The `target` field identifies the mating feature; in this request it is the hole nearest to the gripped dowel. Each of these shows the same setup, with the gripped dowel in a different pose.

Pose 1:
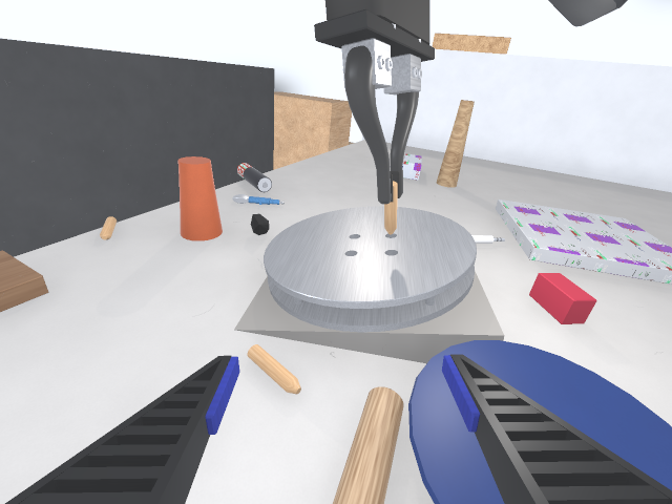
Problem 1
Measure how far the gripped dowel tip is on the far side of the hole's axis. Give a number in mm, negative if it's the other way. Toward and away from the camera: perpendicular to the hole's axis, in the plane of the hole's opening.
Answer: -0.1
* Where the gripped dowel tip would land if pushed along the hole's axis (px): (391, 252)
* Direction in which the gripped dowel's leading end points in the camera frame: [0.10, 0.79, 0.60]

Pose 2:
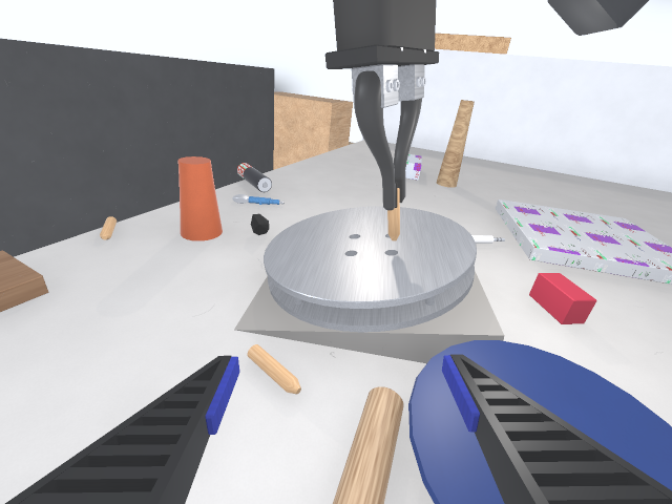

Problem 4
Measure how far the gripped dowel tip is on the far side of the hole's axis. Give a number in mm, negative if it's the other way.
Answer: 4.6
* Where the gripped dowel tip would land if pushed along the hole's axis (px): (394, 249)
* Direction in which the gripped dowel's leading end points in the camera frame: [0.09, 0.90, 0.43]

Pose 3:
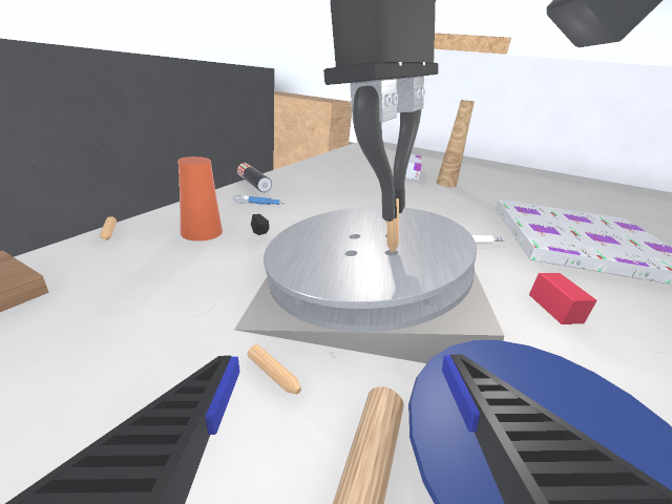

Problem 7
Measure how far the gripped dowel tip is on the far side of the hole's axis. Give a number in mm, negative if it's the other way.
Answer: 1.1
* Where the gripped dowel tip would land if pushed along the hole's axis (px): (392, 251)
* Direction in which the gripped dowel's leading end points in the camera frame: [0.07, 0.92, 0.39]

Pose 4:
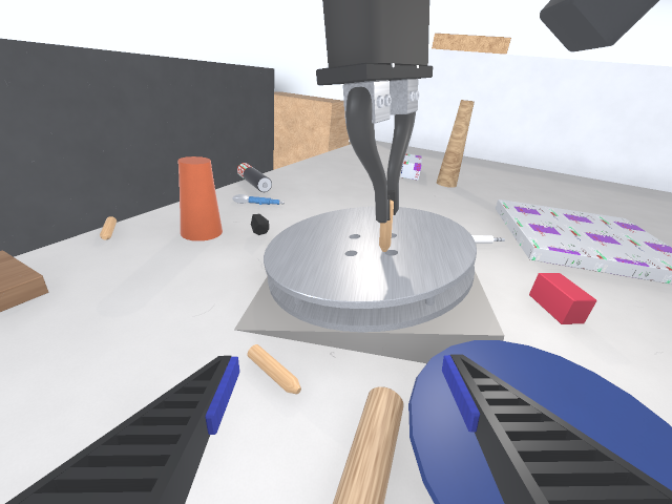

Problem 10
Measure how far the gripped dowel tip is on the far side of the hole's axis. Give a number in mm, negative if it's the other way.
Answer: 2.1
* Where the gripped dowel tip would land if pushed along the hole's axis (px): (384, 251)
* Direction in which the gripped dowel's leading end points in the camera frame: [0.01, 0.87, 0.49]

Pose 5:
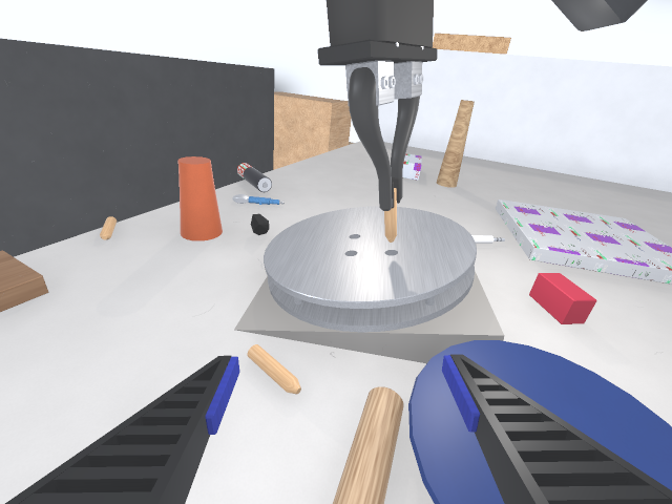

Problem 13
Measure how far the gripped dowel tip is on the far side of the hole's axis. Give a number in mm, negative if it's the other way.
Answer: 0.0
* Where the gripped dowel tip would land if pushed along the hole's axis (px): (391, 252)
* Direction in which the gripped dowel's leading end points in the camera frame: [0.09, 0.90, 0.43]

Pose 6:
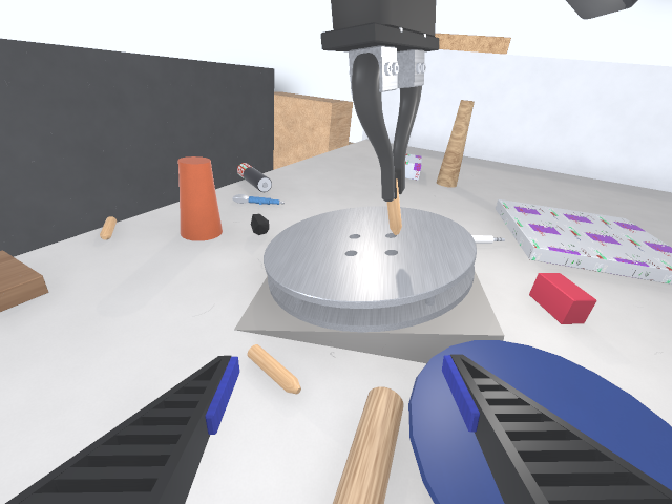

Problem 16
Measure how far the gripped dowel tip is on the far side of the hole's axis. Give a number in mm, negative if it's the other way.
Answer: -0.7
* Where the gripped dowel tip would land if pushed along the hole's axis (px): (396, 253)
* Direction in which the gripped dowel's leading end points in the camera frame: [0.16, 0.92, 0.36]

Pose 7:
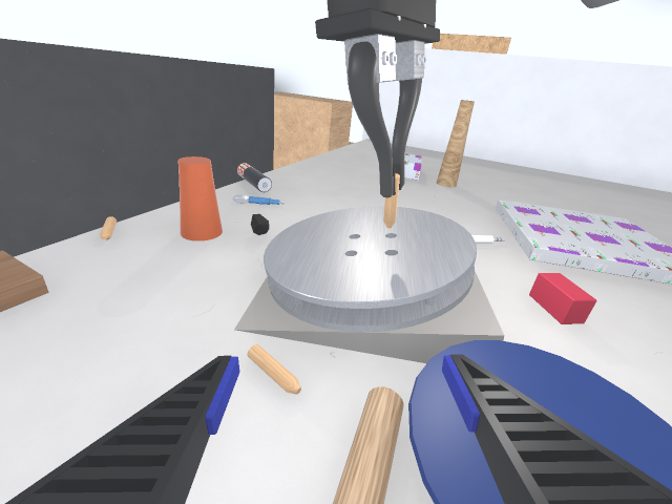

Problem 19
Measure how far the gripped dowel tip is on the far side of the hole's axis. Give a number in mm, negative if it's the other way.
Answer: 0.8
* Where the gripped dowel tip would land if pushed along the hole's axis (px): (389, 252)
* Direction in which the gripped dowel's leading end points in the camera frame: [0.02, 0.82, 0.57]

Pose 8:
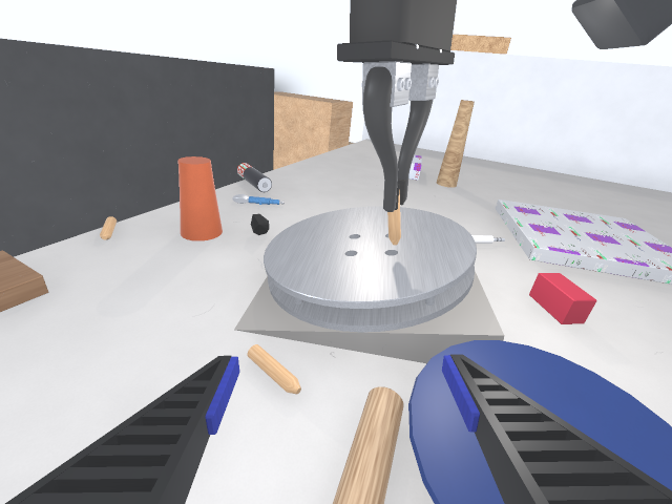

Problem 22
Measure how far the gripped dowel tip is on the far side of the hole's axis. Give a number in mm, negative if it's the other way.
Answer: -2.5
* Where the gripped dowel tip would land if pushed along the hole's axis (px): (395, 254)
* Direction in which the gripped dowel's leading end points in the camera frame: [0.09, 0.93, 0.34]
